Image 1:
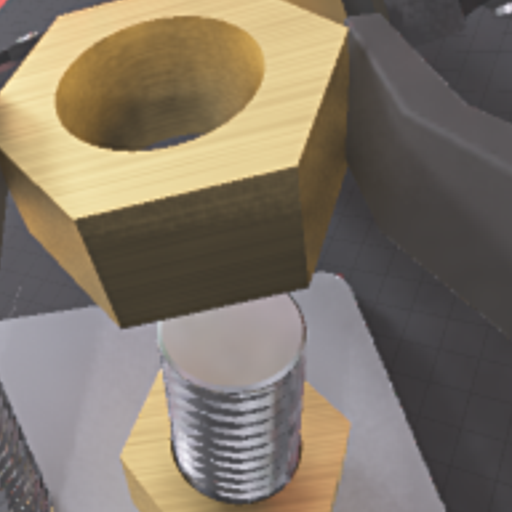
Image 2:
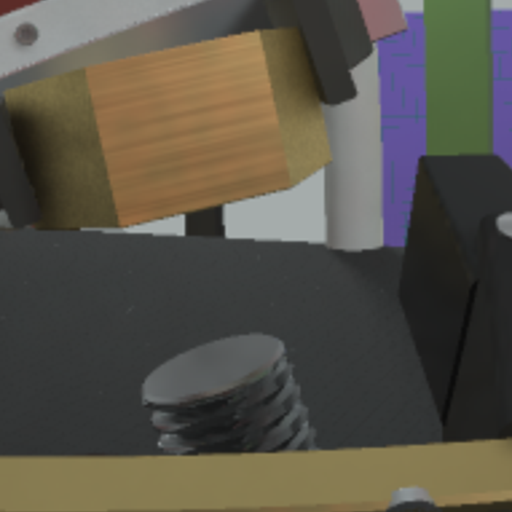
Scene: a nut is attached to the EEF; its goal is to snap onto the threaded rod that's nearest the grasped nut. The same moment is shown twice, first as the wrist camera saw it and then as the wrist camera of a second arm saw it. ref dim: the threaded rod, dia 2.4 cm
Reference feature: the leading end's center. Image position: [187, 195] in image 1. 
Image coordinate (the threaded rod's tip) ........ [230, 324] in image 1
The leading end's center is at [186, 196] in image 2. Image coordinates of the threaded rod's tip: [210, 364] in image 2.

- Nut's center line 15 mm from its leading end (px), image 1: [165, 112]
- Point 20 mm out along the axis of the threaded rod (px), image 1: [226, 238]
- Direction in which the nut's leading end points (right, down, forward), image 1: [0.24, 0.69, 0.69]
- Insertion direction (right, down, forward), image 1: [0.13, 0.73, 0.67]
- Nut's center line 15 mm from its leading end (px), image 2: [164, 93]
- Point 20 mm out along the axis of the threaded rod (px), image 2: [167, 242]
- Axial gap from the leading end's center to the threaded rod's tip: 26.1 mm
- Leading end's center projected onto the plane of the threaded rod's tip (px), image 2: [242, 359]
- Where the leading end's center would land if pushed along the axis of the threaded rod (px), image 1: [197, 312]
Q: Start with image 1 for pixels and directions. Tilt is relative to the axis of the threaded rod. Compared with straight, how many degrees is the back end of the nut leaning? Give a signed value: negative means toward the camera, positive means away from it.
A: -3°
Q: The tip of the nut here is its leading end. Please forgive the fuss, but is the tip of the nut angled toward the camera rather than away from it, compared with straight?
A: No
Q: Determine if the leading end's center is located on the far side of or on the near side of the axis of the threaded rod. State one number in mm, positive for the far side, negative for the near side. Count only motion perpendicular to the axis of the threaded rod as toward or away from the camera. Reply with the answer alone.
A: 2.7
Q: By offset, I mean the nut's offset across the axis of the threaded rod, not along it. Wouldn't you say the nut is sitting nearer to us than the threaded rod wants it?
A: No
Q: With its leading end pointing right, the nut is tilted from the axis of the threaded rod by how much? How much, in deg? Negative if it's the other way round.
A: 6
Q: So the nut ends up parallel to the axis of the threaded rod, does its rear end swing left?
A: No
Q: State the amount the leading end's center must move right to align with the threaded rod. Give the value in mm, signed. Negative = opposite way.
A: 5.0
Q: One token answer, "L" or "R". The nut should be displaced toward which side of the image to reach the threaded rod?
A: R
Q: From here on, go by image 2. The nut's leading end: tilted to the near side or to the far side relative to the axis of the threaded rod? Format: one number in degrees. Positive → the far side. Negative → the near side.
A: -2
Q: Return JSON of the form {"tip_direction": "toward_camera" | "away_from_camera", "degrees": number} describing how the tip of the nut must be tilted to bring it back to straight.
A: {"tip_direction": "away_from_camera", "degrees": 2}
